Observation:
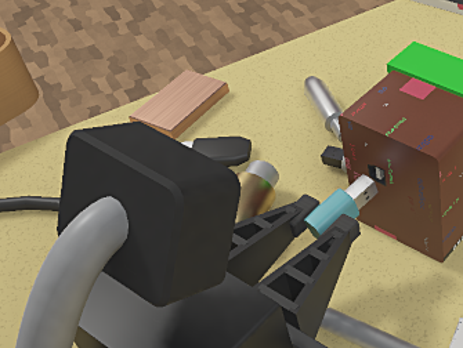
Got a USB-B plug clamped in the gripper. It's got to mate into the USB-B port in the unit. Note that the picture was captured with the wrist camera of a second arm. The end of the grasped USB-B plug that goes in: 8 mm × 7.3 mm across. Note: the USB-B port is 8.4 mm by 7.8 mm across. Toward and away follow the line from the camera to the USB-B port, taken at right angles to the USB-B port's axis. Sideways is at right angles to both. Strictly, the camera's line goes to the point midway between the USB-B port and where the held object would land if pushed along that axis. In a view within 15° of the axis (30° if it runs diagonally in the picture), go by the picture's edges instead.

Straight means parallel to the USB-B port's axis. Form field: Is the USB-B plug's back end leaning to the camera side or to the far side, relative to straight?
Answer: The back end leans 15° to the far side.

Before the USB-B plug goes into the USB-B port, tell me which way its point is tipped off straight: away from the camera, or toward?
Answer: Toward
